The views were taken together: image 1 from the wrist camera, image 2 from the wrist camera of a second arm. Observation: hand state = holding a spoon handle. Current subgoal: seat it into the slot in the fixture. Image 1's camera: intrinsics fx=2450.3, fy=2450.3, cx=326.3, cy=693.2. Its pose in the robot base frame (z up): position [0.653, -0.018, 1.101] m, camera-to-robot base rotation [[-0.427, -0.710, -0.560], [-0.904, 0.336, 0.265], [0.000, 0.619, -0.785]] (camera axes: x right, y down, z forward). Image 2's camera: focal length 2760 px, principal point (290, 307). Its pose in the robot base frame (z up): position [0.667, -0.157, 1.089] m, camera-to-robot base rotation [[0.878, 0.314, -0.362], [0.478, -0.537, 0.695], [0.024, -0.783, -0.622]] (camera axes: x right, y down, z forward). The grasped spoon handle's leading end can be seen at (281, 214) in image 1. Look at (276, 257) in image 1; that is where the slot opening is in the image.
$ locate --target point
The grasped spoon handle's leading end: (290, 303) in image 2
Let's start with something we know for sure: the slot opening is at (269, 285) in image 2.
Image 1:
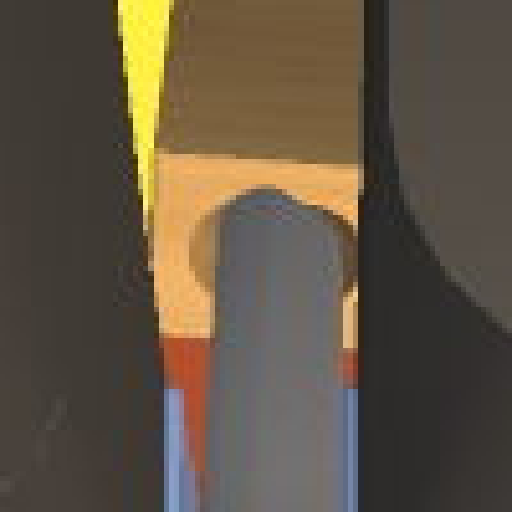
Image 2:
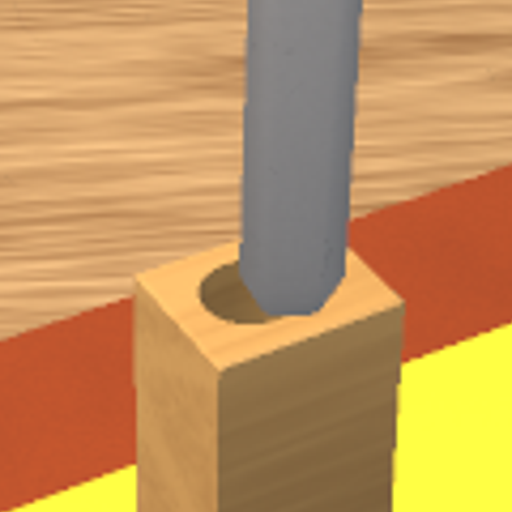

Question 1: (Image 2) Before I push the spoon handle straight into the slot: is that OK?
Not yet. Twist the spoon handle 26° anticlockwise, as seen from its back end. Move the spoon handle 0.2 cm to the left and 0.4 cm away from the viewer. Then slide it straight in.
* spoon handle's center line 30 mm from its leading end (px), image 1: (275, 410)
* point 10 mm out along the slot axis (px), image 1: (274, 320)
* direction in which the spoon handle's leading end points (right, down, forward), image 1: [0.00, -0.60, 0.80]
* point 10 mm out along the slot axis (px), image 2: (271, 200)
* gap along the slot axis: 0.1 cm
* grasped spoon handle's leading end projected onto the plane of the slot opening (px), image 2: (290, 310)
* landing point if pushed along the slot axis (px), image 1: (281, 210)
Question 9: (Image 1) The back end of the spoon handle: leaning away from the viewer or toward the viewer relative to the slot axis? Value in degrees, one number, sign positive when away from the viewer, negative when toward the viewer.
-1
